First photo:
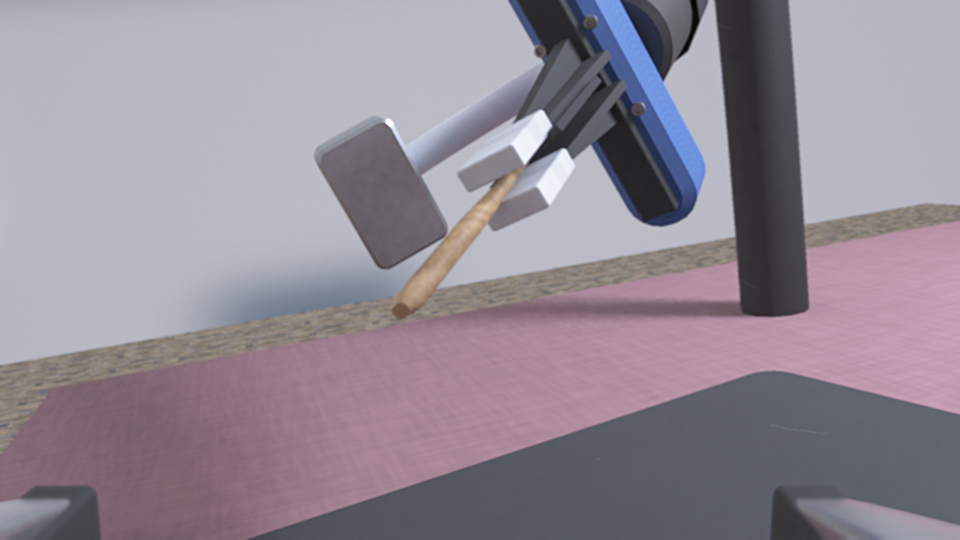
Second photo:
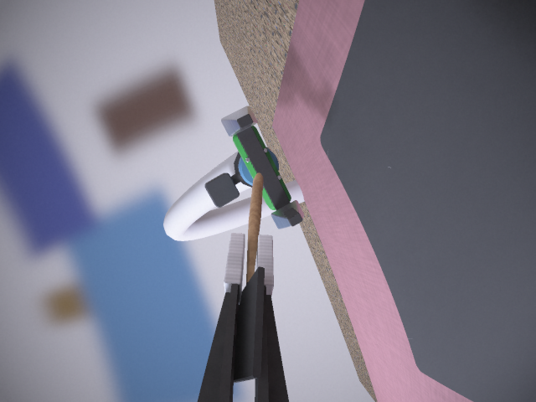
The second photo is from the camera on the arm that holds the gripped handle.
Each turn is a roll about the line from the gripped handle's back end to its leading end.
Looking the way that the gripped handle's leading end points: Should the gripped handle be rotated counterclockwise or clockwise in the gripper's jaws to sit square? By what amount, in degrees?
15° counterclockwise
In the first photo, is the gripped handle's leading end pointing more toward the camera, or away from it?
toward
